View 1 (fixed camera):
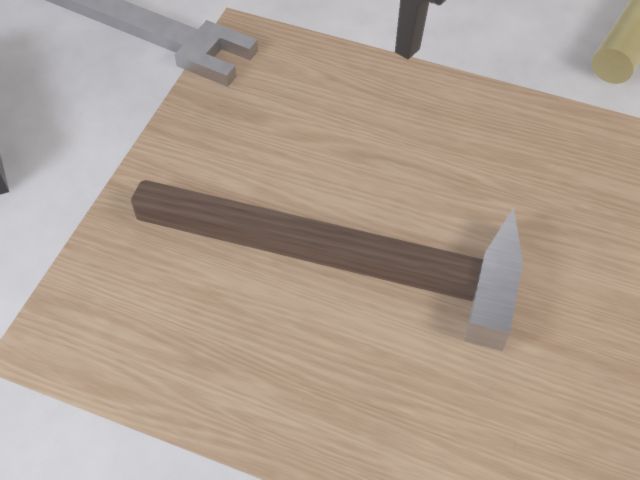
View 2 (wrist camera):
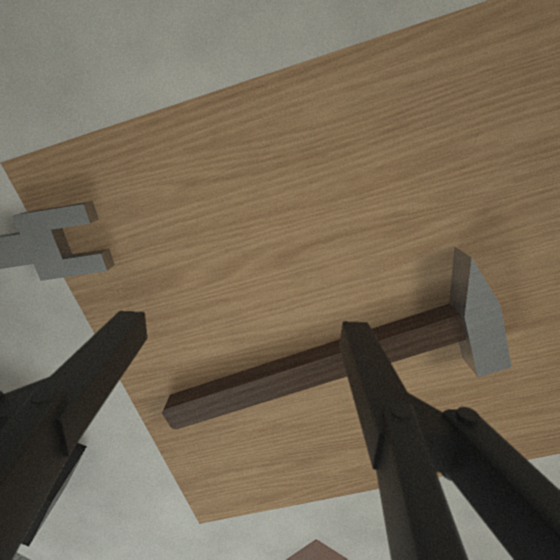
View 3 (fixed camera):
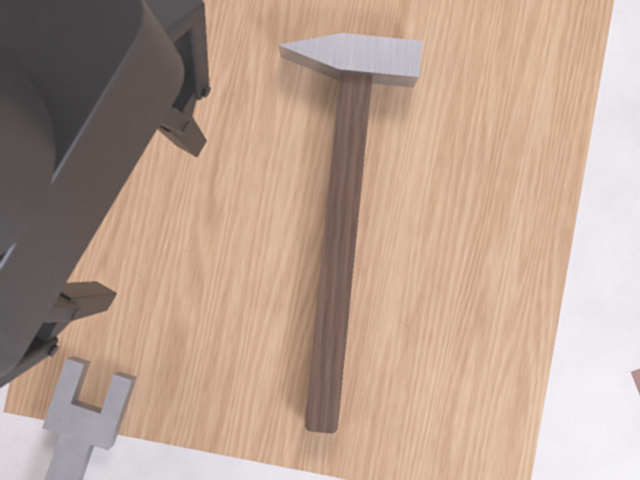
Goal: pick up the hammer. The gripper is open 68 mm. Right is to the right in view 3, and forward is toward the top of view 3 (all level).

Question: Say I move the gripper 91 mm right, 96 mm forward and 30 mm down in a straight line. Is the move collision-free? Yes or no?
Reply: Yes
